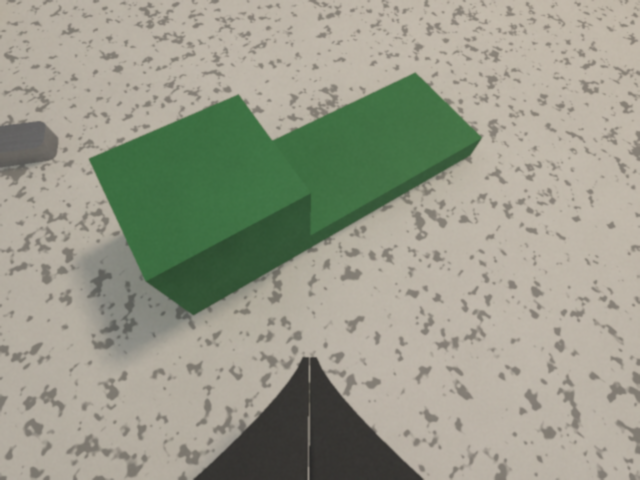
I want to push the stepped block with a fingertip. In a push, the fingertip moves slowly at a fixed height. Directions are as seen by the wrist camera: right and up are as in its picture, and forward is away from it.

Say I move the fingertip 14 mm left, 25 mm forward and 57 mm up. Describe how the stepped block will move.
It slides along with almost no turn.
